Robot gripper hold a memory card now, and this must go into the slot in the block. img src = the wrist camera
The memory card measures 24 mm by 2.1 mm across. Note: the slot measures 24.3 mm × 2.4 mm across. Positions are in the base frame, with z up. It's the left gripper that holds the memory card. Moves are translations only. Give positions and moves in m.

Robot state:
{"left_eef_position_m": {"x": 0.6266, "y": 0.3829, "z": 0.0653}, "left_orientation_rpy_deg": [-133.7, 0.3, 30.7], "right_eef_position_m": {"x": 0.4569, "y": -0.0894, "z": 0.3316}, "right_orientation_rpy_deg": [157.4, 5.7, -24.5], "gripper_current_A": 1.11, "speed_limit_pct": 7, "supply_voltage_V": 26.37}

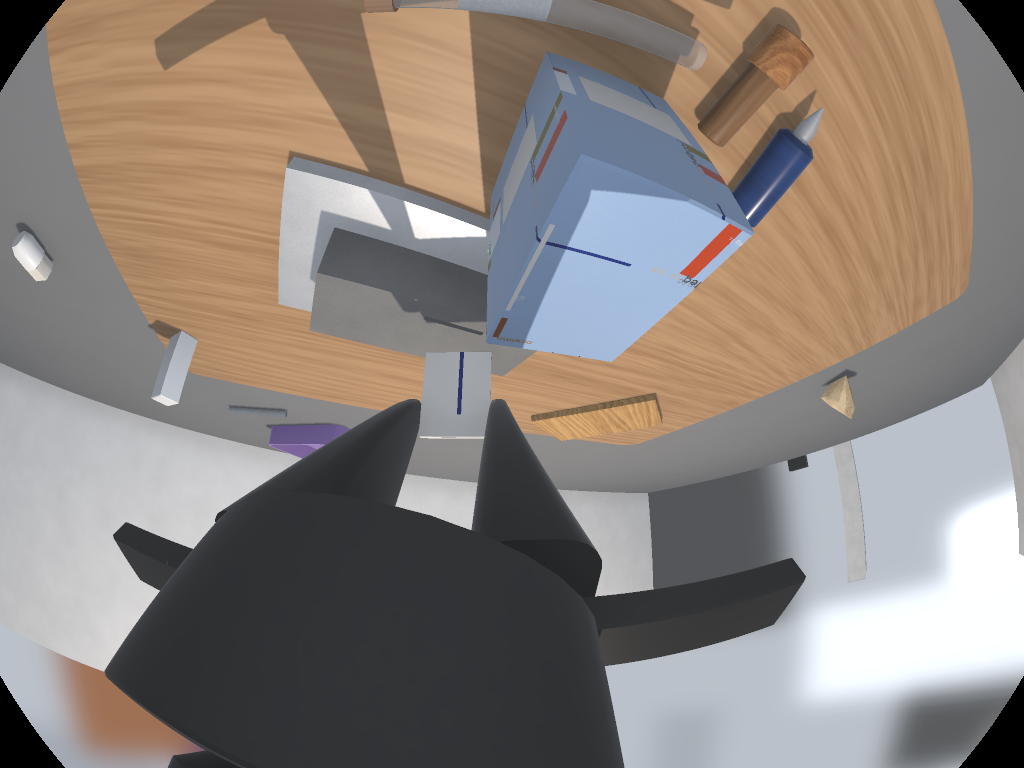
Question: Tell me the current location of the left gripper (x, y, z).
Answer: {"x": 0.6266, "y": 0.3829, "z": 0.0653}
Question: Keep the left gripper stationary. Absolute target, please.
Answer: {"x": 0.6266, "y": 0.3829, "z": 0.0653}
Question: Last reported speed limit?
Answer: 7%
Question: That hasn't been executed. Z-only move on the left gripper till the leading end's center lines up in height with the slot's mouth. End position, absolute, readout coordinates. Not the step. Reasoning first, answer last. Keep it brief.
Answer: Now at {"x": 0.6266, "y": 0.3829, "z": 0.0653}
Move by {"x": 0.0000, "y": 0.0000, "z": -0.0114}
x: 0.6266 + 0.0000 = 0.6266
y: 0.3829 + 0.0000 = 0.3829
z: 0.0653 - 0.0114 = 0.0539
=> {"x": 0.6266, "y": 0.3829, "z": 0.0539}
